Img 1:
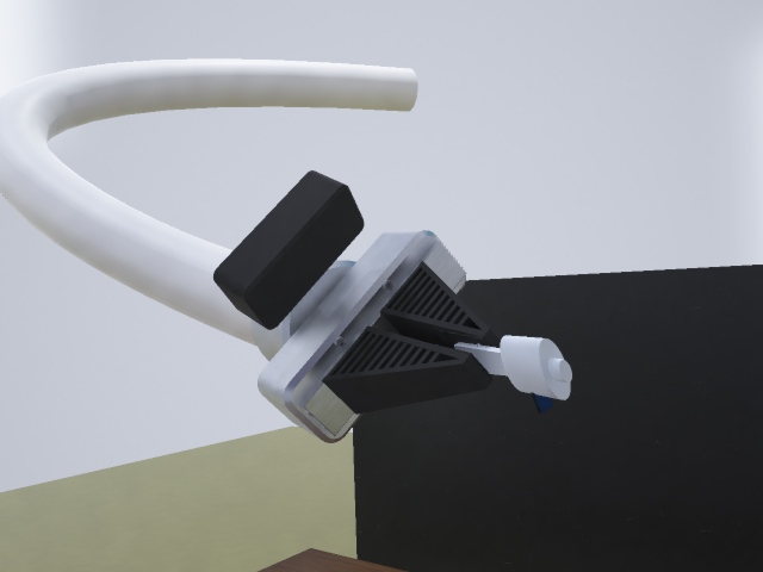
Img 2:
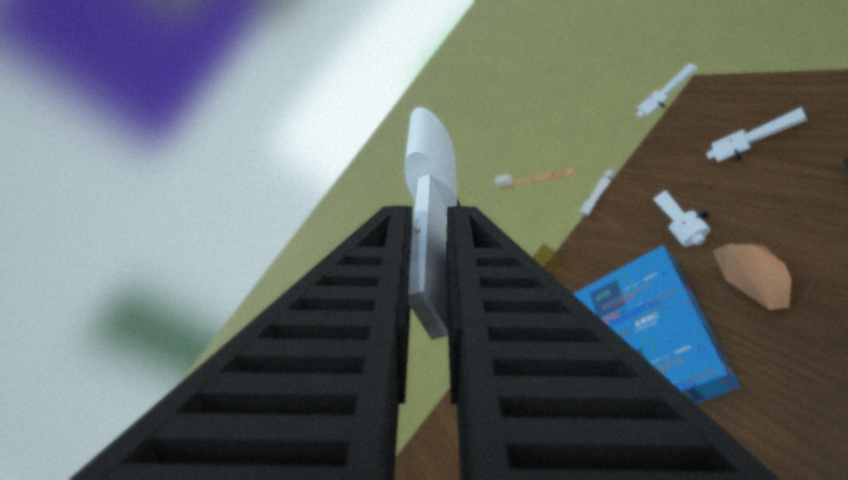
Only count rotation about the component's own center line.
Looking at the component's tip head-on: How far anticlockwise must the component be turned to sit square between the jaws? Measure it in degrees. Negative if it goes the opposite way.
23
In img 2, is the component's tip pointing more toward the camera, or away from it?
Away
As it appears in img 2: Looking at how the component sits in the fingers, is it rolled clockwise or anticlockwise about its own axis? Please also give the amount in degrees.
Anticlockwise, 23°
